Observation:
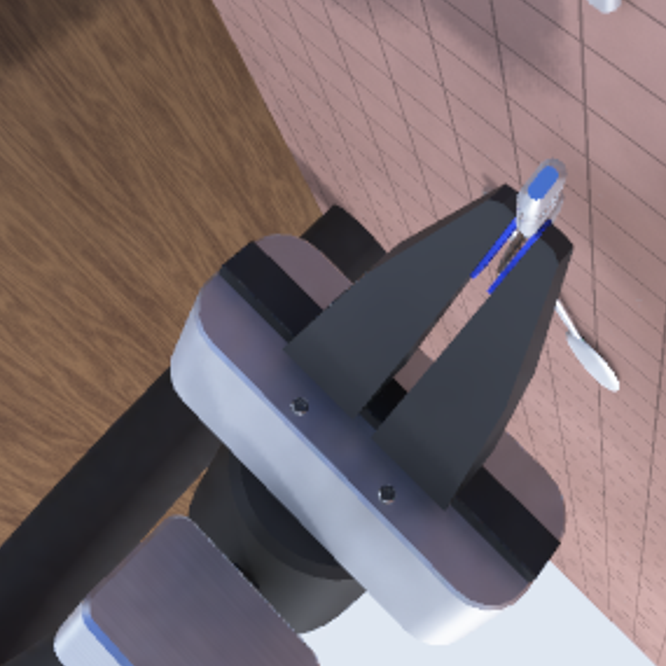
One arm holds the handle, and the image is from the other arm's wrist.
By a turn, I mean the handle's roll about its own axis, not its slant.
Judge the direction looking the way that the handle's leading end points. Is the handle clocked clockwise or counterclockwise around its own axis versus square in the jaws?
Clockwise
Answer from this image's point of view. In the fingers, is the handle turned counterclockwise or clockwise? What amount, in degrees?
4.1 degrees counterclockwise
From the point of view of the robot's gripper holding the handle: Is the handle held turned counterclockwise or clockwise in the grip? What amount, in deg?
4.1 degrees clockwise
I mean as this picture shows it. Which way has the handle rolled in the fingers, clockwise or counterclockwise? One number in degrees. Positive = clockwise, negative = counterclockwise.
-4.1
